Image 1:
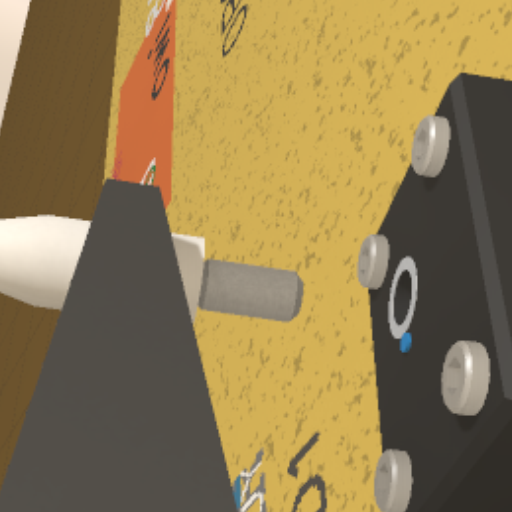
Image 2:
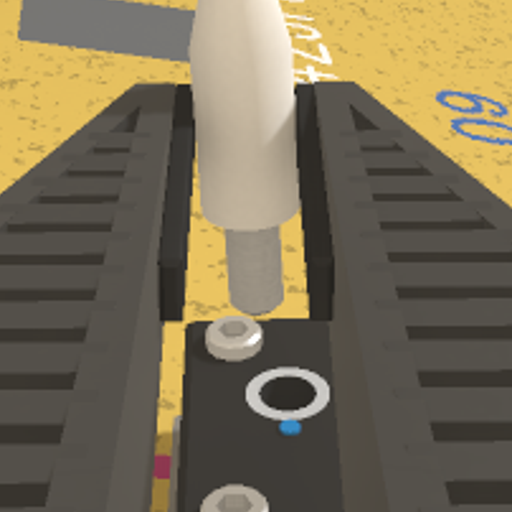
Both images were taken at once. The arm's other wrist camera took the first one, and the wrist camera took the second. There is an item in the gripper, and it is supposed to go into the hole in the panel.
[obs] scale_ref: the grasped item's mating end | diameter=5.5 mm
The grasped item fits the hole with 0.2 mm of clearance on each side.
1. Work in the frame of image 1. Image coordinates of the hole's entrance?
(402, 297)
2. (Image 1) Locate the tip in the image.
(299, 297)
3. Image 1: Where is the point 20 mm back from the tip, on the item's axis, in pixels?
(113, 270)
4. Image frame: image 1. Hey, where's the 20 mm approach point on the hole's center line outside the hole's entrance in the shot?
(215, 269)
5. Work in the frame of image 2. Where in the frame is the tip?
(257, 305)
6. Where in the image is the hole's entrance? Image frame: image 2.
(287, 393)
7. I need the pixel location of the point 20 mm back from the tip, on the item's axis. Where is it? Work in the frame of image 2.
(245, 121)
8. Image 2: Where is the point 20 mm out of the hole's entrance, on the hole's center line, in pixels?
(283, 219)
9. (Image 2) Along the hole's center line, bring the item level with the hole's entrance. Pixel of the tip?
(260, 393)
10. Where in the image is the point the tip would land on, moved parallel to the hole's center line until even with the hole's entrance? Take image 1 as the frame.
(393, 312)
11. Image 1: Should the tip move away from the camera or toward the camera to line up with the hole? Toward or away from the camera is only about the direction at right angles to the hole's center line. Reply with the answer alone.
Toward
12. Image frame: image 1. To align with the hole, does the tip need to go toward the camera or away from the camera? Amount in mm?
2.3 mm toward
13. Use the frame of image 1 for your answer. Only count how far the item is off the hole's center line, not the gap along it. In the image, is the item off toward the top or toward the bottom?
Bottom
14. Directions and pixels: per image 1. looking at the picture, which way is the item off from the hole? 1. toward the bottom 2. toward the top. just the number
1
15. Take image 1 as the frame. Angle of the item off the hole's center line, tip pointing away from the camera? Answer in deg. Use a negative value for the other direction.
-2
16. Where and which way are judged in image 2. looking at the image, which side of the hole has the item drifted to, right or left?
left
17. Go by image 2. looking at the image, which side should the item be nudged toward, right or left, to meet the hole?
right
